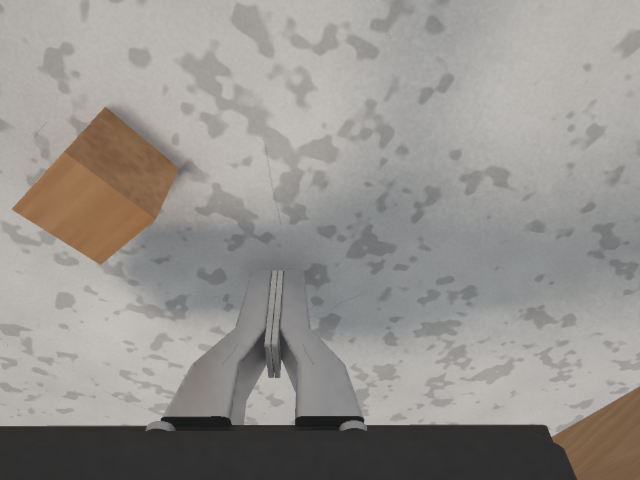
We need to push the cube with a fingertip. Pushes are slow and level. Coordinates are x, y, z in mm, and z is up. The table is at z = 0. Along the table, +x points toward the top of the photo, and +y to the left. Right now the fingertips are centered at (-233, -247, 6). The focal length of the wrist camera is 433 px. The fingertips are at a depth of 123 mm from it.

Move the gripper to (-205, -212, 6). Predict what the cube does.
It slides, and turns clockwise by about 40° (seen from above).

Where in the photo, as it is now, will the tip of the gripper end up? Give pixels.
(125, 207)

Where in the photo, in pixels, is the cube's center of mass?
(102, 187)

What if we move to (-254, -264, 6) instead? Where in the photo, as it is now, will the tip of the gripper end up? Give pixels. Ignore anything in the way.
(334, 333)
